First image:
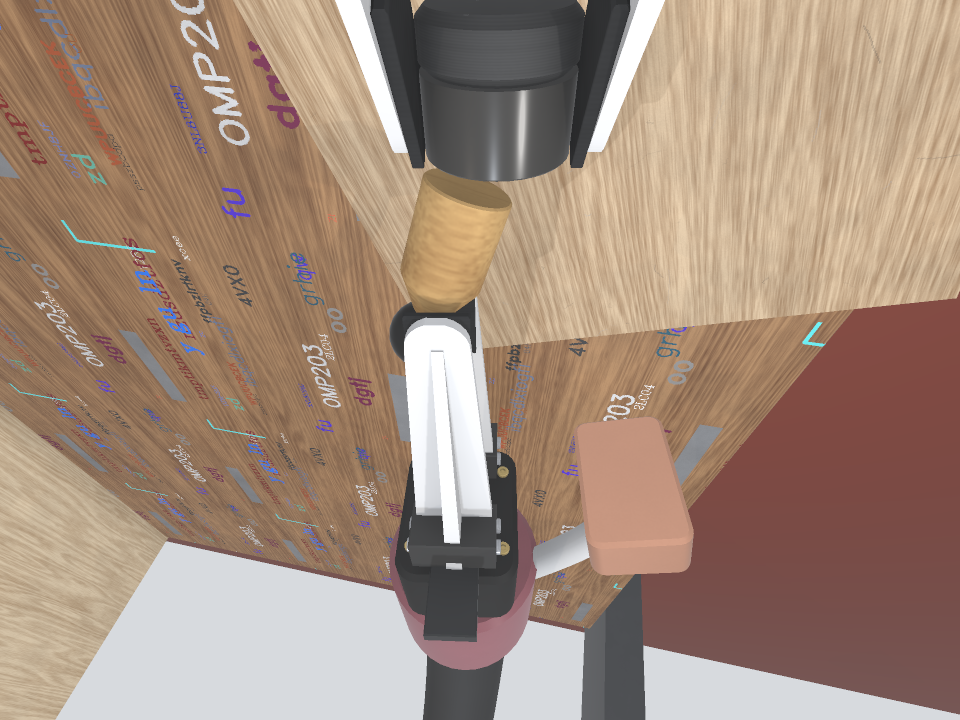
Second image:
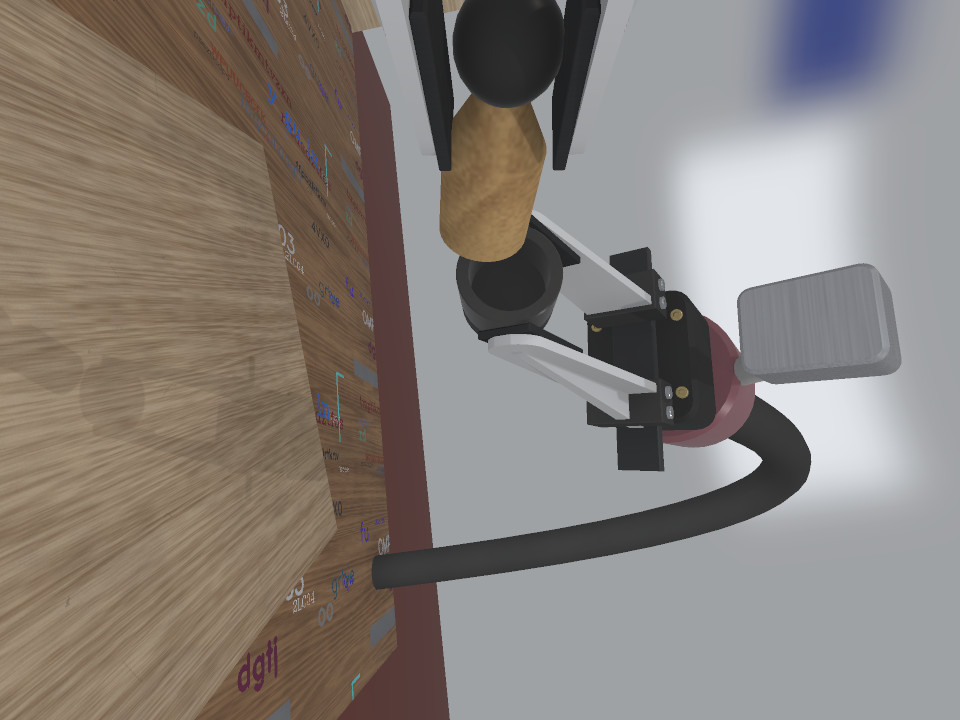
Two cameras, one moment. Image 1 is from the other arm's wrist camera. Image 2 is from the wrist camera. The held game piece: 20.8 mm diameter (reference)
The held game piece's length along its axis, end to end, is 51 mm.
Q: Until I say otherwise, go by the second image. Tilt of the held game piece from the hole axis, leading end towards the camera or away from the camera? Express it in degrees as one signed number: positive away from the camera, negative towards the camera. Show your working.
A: Leading end at [482, 230]
30 mm back along its center line: [499, 111]
If it were straight, that would be at [477, 150]
The difference has a component of 45.0 px away from the camera
At about 4.77 px/mm, that's 45.0 / 4.77 = 9.4 mm
Its back end leans asin(9.4 / 30) = 18° that way, so its leading end points towards the camera
Answer: -18
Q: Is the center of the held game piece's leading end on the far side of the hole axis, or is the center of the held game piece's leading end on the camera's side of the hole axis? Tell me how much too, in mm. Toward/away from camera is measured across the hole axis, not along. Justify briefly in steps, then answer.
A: The second image: leading end at [482, 230], hole at [509, 271]
The first image: leading end at [469, 187], hole at [497, 151]
Let g be the gap along the axis, d the offset away from the second image's camera, and s the offset to the right in the second image
s ≈ -6.5 mm
In the second image it looks 9.4 mm out along the axis: 0.39 g + 0.92 d + 0.06 s = 9.4
In the first image it looks 7.3 mm out along the axis: 0.93 g - 0.01 d + 0.36 s = 7.3
Solving: g = 10.4 mm, d = 6.2 mm
Answer: Far side, 6.2 mm
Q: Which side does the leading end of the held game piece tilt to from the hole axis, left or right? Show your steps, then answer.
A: Leading end at [482, 230]
30 mm back along its center line: [499, 111]
If it were straight, that would be at [477, 150]
The difference has a component of 21.7 px right
At about 5.48 px/mm, that's 21.7 / 5.48 = 4.0 mm
Its back end leans asin(4.0 / 30) = 8° that way, so its leading end points left
Answer: Left
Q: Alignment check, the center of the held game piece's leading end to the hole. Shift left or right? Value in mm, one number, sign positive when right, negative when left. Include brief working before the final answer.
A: Leading end at [482, 230], hole at [509, 271]
Gap along the axis ≈ 10.4 mm
Pushed straight in, it lands at [483, 249]
Its miss has a component of 25.3 px left
Scale that way ≈ 3.86 px/mm
Offset = 25.3 / 3.86 = 6.6 mm
Answer: 6.6
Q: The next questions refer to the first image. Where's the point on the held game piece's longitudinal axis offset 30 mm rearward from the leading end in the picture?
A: [434, 298]
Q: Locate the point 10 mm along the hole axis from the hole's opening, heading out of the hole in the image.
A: [496, 199]
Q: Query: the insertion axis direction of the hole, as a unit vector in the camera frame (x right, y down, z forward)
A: [-0.02, -0.71, -0.70]
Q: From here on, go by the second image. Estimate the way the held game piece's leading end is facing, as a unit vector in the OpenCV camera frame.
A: [-0.09, 0.52, 0.85]
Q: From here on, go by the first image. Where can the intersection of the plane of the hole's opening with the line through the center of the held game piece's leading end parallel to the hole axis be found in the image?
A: [467, 138]
